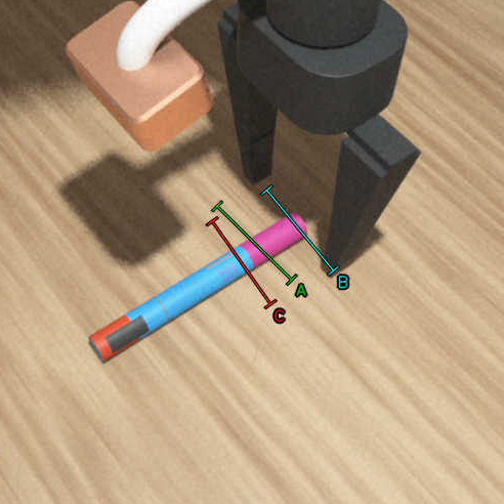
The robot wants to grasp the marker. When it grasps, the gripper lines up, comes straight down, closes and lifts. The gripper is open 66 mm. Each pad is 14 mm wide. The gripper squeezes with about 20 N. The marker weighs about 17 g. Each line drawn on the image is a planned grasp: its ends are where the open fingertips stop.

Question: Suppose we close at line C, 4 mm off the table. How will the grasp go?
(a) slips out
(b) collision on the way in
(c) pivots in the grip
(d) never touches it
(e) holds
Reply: e
